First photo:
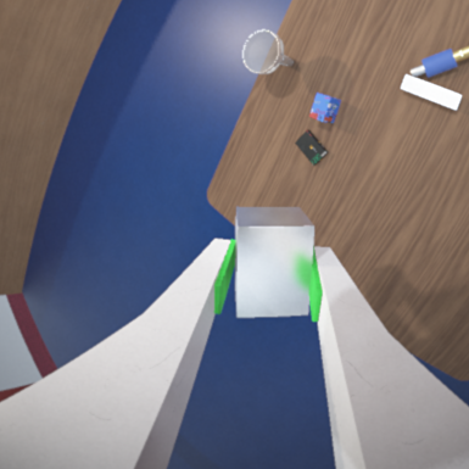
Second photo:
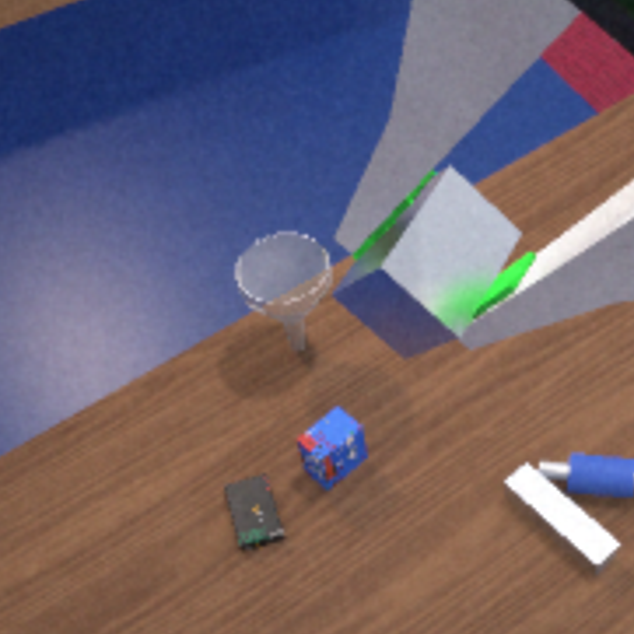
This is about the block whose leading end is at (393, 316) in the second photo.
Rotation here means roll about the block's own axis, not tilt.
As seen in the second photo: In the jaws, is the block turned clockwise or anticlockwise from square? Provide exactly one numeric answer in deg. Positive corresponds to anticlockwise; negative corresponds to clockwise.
-8

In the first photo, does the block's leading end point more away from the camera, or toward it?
away
